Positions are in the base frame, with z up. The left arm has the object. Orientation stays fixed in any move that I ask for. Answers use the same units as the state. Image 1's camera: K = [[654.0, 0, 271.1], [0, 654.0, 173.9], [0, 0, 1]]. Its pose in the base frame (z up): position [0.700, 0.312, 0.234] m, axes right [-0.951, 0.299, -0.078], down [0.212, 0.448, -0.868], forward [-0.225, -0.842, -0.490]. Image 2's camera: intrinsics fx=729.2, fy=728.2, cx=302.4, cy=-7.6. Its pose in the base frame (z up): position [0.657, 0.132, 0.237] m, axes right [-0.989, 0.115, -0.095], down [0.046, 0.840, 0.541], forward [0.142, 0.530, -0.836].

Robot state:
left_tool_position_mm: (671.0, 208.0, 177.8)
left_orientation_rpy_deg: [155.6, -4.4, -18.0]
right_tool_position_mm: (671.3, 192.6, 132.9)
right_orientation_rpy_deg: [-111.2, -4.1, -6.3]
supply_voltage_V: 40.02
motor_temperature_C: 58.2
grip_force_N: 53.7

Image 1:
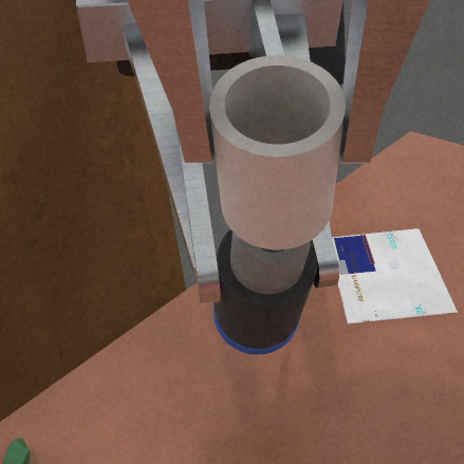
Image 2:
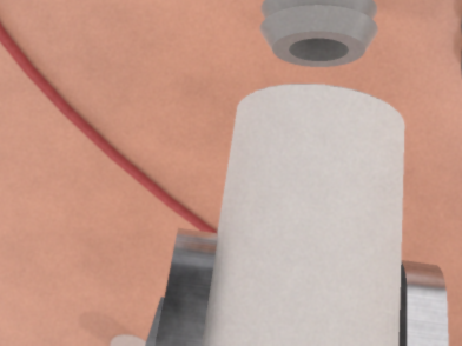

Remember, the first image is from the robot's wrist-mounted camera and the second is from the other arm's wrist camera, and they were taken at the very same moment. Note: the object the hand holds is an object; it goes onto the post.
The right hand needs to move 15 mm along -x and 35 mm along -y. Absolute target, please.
(656.3, 157.6, 132.9)
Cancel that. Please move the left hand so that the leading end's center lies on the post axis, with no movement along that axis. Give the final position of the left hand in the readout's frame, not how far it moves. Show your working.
Now at (671.0, 208.0, 177.8)
Move by (0.5, 1.7, -1.0)
x: 671.0 + 0.5 = 671.5
y: 208.0 + 1.7 = 209.7
z: 177.8 - 1.0 = 176.8
So: (671.5, 209.7, 176.8)
